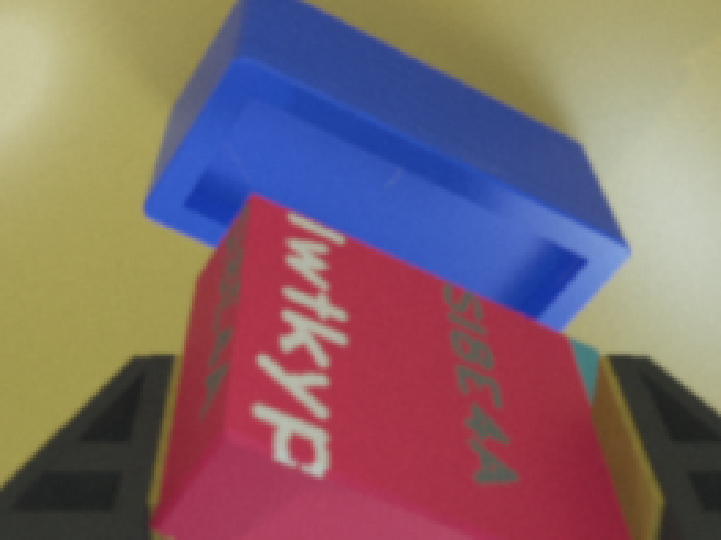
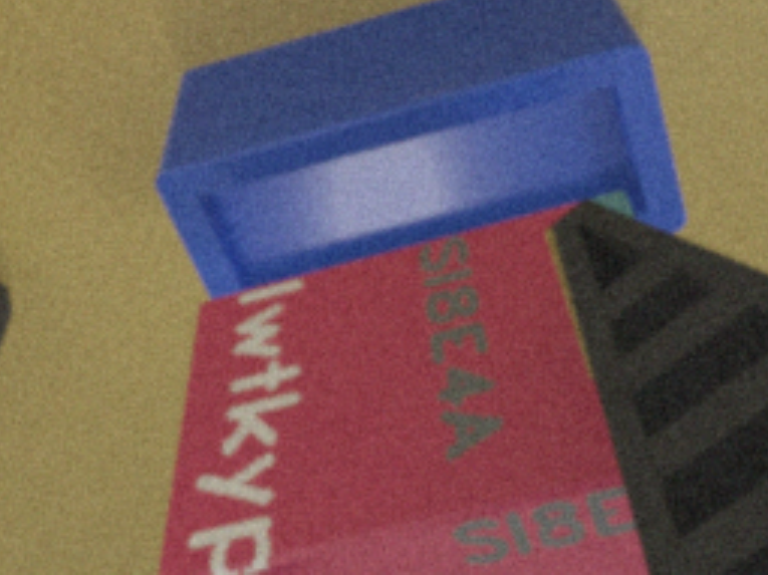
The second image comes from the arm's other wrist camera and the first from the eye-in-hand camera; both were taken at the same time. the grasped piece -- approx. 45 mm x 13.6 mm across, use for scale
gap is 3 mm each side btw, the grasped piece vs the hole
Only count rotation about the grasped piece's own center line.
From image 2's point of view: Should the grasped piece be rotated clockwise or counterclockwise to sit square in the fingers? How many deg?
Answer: Counterclockwise, 29 degrees

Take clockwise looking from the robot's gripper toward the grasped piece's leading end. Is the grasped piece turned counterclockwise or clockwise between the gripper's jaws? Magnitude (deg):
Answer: Clockwise, 29 degrees

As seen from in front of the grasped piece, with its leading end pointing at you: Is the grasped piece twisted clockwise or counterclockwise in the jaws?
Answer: Counterclockwise

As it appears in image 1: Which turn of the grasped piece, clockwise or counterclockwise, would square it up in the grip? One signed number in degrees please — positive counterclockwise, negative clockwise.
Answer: 29
